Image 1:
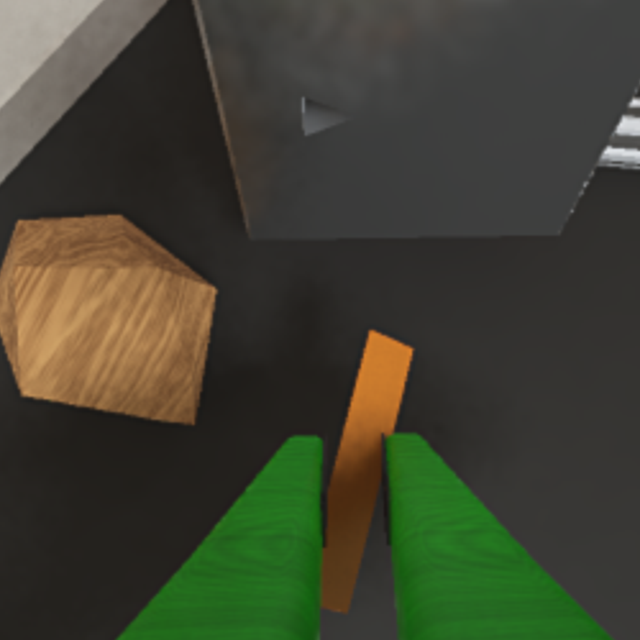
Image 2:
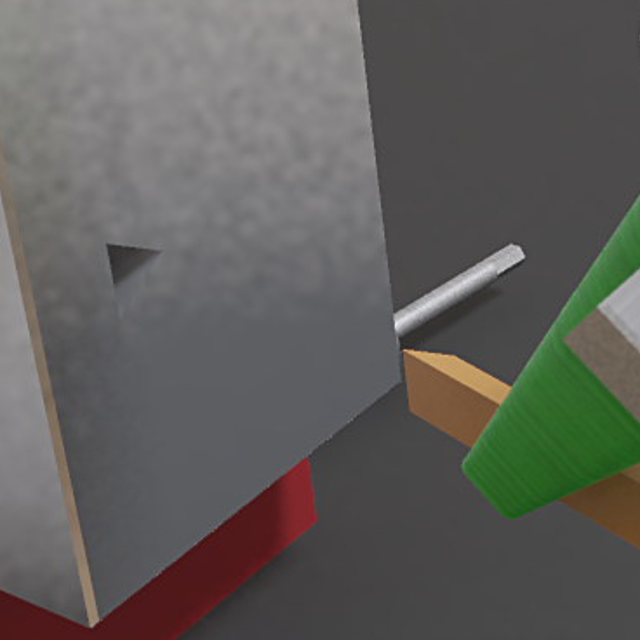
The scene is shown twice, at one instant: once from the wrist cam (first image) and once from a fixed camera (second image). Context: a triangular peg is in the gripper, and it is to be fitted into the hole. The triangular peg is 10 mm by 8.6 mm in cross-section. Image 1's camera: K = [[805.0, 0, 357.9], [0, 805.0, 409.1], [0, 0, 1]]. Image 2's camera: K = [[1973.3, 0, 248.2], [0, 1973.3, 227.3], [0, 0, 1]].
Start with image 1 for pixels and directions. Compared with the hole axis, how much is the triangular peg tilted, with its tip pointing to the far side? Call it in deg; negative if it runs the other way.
-1
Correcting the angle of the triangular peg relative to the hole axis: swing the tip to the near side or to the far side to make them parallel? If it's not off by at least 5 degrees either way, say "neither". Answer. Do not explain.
neither
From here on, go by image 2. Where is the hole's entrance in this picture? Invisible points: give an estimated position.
(129, 271)
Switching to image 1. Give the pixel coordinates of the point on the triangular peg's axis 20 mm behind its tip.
(359, 438)
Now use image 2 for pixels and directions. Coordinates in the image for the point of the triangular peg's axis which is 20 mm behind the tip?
(519, 427)
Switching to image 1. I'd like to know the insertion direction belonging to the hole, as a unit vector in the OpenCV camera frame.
[-0.03, -0.96, 0.27]
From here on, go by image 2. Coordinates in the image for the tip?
(421, 371)
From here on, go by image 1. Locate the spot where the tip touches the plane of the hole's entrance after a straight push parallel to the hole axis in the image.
(377, 151)
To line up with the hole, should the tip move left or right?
left
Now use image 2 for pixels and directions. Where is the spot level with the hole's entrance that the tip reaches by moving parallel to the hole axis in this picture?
(192, 308)
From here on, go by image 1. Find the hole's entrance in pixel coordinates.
(321, 117)
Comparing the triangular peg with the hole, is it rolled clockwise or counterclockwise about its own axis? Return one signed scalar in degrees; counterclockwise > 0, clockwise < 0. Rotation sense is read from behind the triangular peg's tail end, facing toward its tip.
1
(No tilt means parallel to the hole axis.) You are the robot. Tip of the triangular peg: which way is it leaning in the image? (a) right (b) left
a
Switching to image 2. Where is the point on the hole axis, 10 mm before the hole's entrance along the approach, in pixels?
(181, 285)
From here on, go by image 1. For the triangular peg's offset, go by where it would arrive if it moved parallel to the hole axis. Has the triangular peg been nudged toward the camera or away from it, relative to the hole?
Away from it
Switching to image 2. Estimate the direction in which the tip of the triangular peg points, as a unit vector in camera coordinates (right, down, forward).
[-0.57, -0.31, 0.76]
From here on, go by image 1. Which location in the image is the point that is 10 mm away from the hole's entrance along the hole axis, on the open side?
(322, 162)
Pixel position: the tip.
(384, 341)
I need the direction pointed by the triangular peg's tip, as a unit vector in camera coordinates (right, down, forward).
[0.24, -0.94, 0.24]
